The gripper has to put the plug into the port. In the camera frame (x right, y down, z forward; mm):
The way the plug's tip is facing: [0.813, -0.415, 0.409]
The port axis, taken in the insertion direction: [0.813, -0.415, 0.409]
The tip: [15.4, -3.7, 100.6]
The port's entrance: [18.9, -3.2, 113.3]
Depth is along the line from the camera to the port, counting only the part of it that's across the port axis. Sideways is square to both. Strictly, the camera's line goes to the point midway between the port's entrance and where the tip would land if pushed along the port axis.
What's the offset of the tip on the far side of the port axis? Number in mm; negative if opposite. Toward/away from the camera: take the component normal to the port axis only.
-11
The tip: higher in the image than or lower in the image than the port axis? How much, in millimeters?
higher, 2 mm
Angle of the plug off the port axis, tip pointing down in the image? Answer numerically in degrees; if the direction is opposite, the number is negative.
0
